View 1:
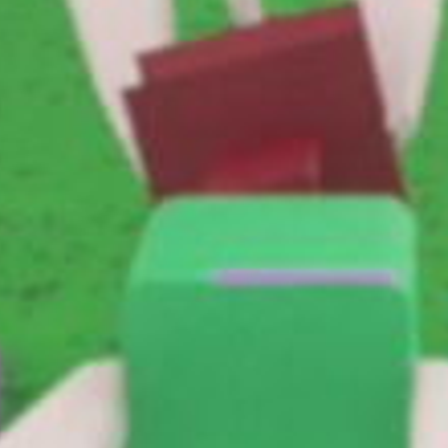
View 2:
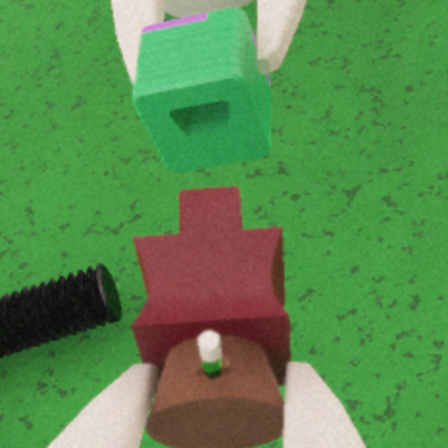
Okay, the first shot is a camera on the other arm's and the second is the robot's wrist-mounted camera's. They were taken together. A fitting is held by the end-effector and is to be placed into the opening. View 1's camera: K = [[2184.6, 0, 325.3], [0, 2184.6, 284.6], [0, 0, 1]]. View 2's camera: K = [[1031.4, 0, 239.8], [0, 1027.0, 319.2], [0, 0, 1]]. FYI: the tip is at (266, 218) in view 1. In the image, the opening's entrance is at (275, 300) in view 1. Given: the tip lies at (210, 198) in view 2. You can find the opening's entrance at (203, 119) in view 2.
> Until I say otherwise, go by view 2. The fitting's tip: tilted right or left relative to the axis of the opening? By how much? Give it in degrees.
4.3° left
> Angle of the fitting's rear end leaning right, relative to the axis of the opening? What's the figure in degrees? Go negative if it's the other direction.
4.3
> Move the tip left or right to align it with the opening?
Left
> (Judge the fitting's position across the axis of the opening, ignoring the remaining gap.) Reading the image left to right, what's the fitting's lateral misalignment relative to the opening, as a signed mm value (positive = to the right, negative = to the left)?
+2.4 mm
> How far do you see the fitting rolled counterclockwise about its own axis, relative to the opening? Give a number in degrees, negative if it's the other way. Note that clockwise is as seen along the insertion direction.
-13.0
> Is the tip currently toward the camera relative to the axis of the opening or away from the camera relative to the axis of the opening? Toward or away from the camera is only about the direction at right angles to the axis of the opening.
Toward
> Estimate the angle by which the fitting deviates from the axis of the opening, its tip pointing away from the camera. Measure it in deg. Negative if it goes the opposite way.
-2.7
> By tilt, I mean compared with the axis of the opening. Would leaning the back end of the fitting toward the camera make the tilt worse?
No
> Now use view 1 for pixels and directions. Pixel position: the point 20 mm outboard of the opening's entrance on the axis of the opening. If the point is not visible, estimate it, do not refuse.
(291, 220)
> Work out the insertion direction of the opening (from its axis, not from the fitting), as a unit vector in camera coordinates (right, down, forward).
[-0.05, 0.38, -0.92]
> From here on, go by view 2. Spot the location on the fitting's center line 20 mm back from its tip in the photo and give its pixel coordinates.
(213, 288)
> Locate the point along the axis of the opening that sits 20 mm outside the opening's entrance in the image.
(198, 195)
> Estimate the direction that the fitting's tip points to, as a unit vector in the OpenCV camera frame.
[-0.04, -0.86, 0.50]
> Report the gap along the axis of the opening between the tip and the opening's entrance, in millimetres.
21.0
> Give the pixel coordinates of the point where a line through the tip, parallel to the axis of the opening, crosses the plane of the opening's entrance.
(215, 117)
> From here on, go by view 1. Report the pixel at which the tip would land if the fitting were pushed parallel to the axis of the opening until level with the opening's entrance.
(248, 302)
